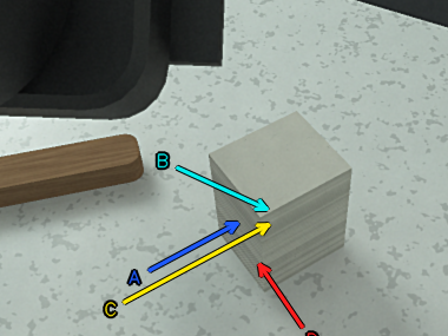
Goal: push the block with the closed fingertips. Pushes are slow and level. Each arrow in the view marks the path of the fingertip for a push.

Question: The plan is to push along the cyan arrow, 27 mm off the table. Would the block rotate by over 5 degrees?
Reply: Yes

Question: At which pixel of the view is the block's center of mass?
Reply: [280, 203]

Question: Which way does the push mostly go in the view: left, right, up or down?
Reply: right
